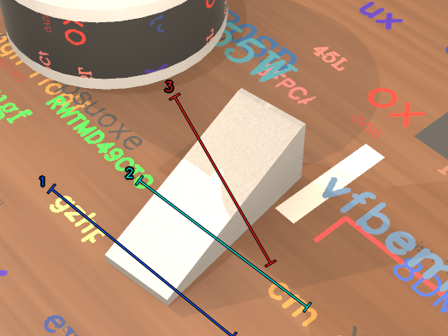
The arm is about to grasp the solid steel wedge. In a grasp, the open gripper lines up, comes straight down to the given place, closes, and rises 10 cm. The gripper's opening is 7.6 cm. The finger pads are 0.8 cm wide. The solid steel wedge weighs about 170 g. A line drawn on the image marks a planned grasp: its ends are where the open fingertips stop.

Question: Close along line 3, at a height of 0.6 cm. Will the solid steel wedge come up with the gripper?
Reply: Yes.
